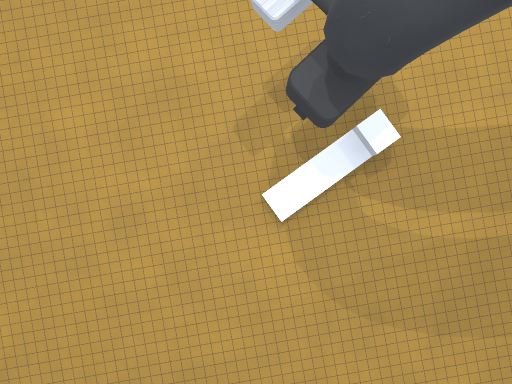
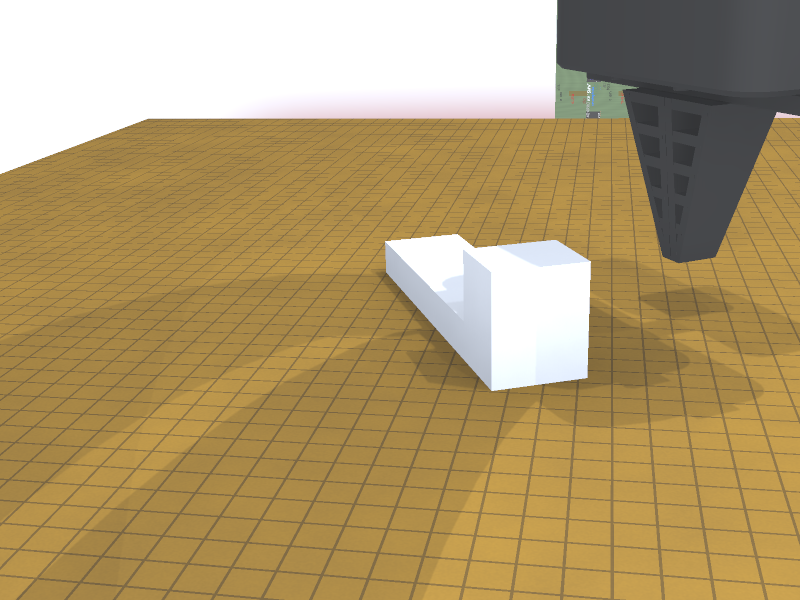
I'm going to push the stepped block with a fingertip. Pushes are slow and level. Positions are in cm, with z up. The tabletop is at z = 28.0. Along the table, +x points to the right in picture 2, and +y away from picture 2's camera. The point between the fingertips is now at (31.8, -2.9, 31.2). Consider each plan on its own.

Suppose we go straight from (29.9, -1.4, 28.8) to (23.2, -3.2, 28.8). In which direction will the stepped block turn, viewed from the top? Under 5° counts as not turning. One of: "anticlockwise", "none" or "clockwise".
clockwise

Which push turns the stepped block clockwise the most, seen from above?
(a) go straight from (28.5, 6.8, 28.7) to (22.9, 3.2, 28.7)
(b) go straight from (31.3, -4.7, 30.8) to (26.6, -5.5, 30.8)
(b)

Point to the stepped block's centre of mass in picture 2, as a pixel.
(484, 298)

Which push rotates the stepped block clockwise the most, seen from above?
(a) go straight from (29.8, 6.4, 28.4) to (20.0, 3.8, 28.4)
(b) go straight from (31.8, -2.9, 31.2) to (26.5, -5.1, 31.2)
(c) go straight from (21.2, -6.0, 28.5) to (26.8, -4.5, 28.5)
(b)

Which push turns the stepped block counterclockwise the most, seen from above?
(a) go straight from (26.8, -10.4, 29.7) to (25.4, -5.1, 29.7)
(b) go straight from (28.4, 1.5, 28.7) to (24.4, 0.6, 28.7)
(b)

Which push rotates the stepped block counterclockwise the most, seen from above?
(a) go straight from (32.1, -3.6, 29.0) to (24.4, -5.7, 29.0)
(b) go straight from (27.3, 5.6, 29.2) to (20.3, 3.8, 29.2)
(b)

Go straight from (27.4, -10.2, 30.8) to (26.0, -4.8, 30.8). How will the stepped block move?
It slides along with almost no turn.

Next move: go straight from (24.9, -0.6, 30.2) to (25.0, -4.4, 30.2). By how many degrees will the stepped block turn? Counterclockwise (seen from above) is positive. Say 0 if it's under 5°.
0
